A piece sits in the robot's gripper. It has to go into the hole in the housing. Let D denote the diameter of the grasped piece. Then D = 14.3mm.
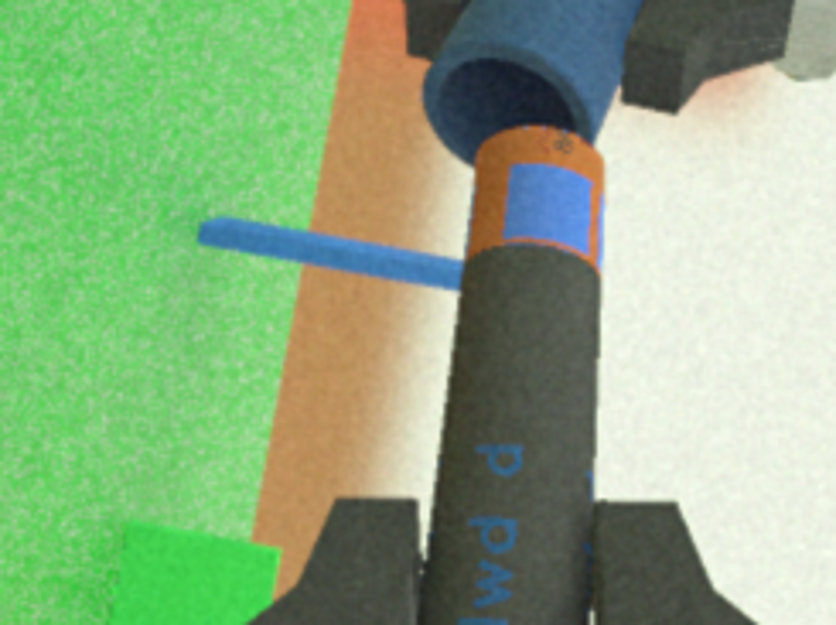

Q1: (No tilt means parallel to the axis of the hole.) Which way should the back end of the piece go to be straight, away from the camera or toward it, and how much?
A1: Toward the camera, 7 degrees.
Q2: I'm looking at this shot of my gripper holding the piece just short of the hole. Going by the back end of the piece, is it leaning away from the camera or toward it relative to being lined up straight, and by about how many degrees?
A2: Away from the camera, 7°
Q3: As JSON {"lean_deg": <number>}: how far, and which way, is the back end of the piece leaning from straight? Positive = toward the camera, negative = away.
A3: {"lean_deg": -7}
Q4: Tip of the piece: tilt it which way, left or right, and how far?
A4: 17° to the right
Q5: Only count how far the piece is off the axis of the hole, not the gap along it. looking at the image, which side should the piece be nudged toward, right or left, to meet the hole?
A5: left
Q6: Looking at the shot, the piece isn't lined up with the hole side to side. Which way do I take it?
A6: Left
